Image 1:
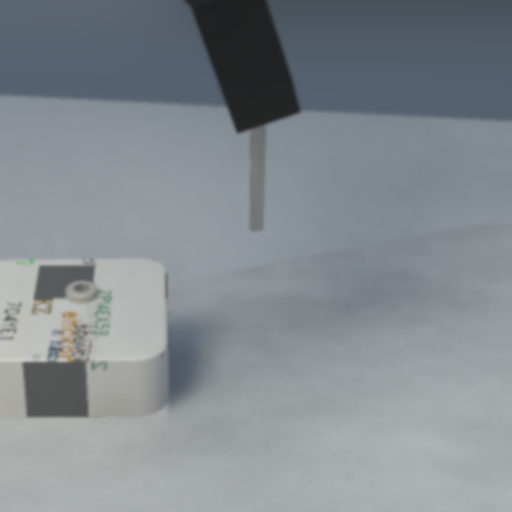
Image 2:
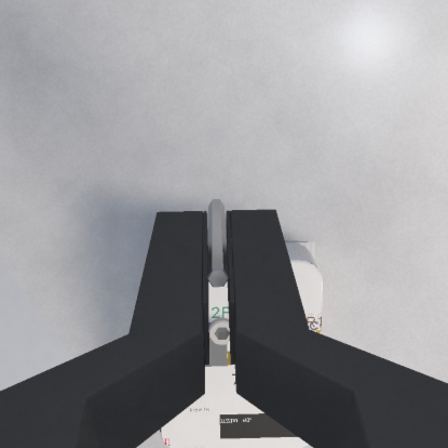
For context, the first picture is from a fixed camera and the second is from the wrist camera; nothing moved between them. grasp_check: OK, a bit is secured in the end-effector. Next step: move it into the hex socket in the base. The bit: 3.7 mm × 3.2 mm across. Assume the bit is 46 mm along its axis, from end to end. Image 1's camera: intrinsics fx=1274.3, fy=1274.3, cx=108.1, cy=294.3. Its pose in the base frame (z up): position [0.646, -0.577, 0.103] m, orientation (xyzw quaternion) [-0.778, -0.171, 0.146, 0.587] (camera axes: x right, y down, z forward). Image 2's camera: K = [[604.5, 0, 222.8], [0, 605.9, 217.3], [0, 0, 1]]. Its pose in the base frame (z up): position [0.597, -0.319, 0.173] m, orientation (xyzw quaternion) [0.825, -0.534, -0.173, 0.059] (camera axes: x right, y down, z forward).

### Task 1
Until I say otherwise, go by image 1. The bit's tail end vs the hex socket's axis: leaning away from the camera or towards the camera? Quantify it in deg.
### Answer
0°
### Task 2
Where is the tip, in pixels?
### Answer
(256, 228)
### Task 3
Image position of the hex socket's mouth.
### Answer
(81, 287)
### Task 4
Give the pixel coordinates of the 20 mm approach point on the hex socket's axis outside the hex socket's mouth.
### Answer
(77, 211)
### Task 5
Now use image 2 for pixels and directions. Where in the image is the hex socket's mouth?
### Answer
(222, 333)
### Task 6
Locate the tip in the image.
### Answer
(216, 205)
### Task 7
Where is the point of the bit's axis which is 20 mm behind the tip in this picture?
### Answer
(216, 231)
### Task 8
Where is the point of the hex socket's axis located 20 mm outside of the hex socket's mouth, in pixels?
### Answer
(223, 371)
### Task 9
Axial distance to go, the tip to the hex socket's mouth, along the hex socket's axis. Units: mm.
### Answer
15 mm
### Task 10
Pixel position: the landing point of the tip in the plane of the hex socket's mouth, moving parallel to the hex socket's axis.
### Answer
(216, 190)
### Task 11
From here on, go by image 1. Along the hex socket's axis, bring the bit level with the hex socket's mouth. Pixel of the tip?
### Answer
(254, 284)
